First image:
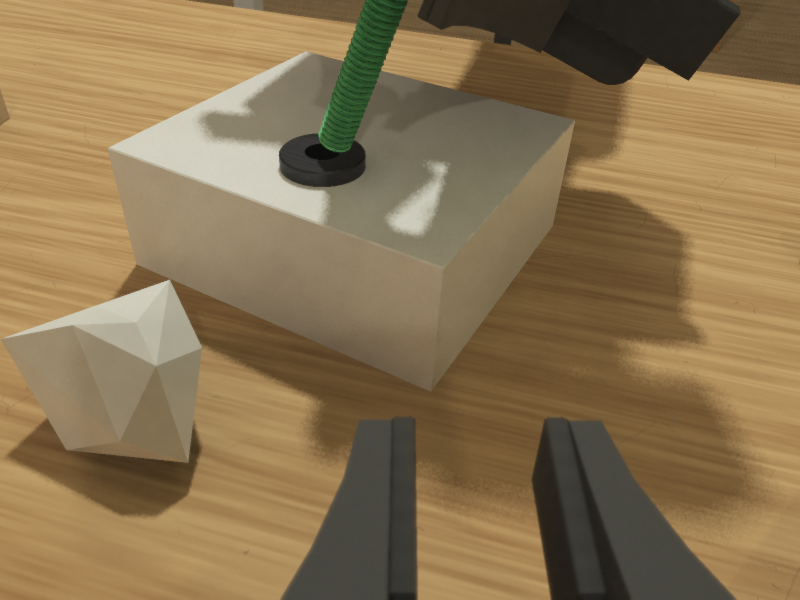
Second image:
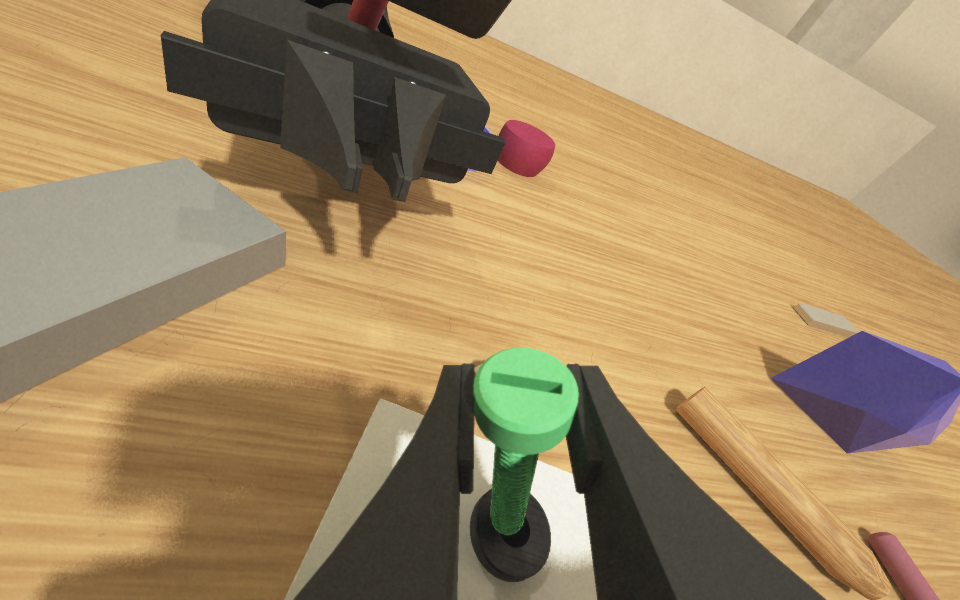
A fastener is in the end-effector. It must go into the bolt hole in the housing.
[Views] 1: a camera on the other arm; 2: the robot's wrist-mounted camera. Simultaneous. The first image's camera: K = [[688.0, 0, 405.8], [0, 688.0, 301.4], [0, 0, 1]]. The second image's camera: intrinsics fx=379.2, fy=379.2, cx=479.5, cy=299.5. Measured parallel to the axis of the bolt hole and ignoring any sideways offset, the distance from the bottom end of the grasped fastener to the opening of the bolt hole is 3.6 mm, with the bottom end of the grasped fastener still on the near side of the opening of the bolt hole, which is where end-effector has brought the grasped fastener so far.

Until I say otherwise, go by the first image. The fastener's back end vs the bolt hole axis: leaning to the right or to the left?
Right
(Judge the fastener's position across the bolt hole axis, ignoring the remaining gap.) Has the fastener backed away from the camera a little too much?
No
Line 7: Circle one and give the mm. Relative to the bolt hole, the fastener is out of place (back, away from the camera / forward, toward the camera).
Forward, toward the camera, 2 mm
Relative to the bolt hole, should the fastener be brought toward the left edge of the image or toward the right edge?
It should be brought toward the left edge.
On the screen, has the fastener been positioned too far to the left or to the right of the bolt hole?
It has been positioned too far to the right.
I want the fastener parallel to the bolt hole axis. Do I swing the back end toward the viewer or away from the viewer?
Away
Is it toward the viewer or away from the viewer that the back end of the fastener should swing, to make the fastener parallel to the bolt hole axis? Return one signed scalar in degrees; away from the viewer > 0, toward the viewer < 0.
+11
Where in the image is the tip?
(334, 141)
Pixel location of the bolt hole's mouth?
(322, 151)
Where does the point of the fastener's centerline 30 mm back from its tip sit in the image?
(378, 22)
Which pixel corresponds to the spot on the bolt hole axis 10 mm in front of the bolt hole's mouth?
(321, 110)
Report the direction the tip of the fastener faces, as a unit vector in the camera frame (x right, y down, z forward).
[-0.36, 0.61, 0.70]
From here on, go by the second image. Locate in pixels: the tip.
(507, 516)
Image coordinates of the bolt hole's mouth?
(514, 527)
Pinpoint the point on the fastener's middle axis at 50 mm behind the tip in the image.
(525, 386)
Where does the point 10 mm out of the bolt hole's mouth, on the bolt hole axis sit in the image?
(533, 515)
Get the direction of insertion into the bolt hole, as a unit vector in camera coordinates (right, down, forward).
[-0.36, 0.67, 0.65]
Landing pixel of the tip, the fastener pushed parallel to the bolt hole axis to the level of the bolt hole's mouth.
(500, 521)
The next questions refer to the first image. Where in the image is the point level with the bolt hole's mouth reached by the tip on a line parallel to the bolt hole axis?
(334, 156)
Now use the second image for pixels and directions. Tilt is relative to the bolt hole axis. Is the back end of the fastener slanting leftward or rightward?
It slants leftward.
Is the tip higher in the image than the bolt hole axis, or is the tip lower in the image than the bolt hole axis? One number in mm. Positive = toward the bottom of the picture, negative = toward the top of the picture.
-1
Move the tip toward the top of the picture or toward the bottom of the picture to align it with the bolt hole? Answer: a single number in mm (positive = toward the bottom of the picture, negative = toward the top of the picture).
+1
